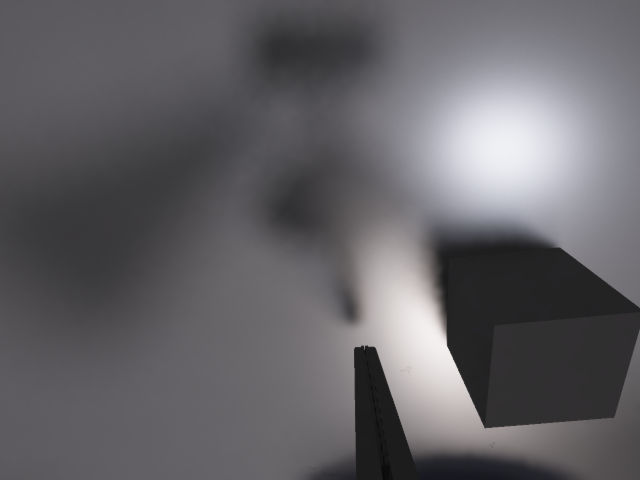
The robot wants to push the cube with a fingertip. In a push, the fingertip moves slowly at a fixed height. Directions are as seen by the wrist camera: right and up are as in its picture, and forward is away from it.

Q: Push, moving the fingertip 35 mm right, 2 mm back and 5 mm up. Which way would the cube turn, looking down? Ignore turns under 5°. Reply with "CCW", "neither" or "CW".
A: CCW

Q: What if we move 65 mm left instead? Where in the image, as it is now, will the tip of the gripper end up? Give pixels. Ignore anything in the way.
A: (135, 354)

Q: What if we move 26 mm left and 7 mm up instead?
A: (272, 330)

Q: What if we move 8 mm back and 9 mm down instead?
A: (367, 395)
